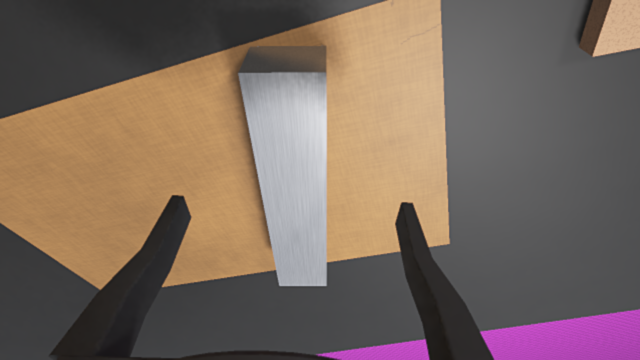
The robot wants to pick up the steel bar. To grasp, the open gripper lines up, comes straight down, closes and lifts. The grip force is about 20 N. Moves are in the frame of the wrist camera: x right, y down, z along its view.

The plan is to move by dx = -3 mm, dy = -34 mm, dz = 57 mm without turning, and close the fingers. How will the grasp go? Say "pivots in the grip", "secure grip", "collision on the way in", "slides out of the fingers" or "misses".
pivots in the grip

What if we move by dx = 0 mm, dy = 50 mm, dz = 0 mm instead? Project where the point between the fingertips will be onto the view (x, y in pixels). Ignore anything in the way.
(293, 324)
